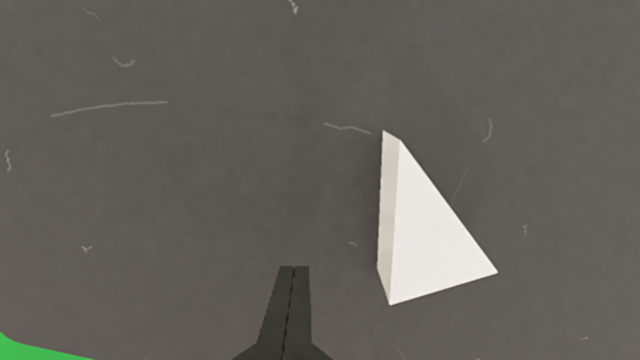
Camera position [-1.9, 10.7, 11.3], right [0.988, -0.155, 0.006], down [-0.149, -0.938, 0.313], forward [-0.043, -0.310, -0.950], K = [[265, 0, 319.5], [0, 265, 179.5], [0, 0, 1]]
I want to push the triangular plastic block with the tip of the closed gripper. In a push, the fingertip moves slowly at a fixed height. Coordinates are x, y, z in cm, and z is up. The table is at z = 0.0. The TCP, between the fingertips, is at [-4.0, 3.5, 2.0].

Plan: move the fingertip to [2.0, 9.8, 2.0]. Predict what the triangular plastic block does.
It slides, and turns clockwise by about 20° (seen from above).

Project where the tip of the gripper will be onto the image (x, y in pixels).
[435, 102]

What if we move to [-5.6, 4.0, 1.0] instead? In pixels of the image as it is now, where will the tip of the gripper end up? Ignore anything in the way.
[260, 260]

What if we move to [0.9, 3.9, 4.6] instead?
[439, 305]
